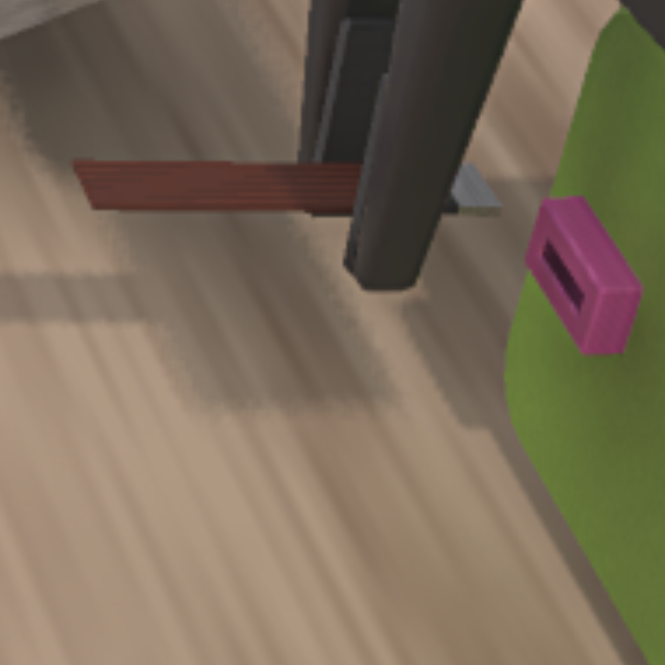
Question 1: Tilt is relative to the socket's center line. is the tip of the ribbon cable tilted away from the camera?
no
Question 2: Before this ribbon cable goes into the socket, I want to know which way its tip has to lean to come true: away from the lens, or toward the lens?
Away from the lens
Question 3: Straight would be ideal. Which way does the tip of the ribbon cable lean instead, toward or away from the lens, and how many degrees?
Toward the lens, 2°
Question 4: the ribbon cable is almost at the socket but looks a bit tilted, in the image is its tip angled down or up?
its tip is angled down.
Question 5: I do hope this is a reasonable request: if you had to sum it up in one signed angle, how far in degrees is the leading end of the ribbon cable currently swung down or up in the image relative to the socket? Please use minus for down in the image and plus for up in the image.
-2°
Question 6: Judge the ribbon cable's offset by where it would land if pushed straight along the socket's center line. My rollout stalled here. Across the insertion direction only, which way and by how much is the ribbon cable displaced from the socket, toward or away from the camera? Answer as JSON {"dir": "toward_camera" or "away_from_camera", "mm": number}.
{"dir": "away_from_camera", "mm": 2.1}
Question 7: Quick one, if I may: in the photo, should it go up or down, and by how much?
Down, 7.8 mm
